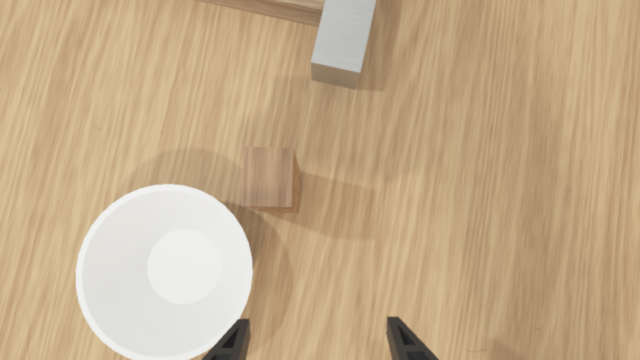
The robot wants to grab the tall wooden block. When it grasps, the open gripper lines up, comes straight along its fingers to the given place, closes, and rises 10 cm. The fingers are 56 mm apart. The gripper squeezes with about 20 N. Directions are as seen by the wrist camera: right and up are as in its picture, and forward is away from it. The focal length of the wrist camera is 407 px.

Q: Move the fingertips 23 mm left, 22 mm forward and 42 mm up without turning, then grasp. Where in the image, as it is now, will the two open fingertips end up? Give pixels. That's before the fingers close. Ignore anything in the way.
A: [208, 219] and [329, 218]

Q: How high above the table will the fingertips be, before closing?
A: 89 mm

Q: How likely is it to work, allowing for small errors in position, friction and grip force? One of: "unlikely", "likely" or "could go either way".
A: unlikely

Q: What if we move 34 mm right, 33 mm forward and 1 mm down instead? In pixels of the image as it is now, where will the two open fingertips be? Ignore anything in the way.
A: [331, 305] and [445, 304]

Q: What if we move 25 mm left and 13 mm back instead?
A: [177, 339] and [325, 337]
